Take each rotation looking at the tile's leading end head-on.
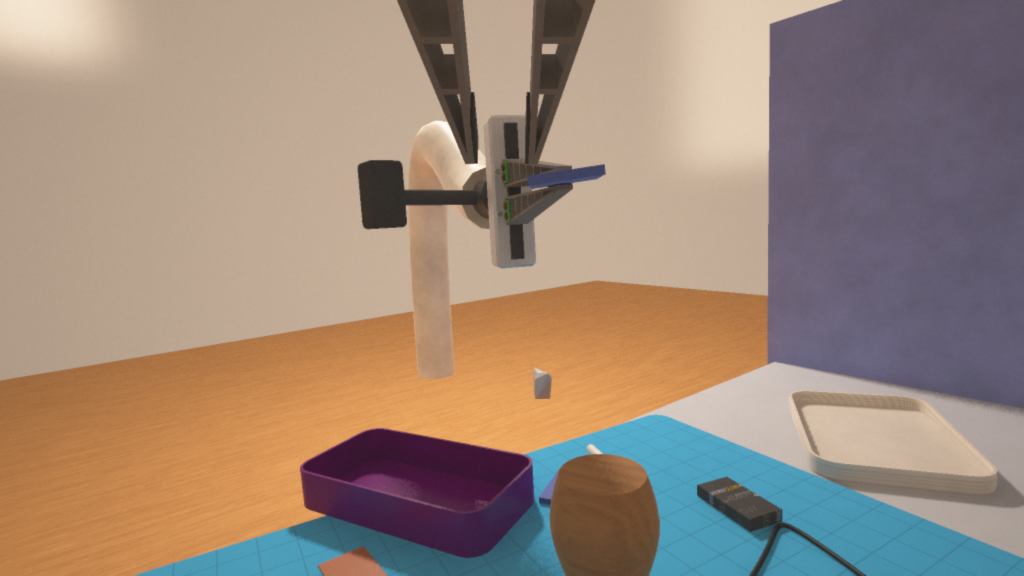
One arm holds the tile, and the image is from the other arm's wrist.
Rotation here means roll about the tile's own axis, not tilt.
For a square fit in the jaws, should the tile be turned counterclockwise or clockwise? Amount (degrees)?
5 degrees clockwise

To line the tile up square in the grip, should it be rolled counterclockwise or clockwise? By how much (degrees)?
5 degrees clockwise
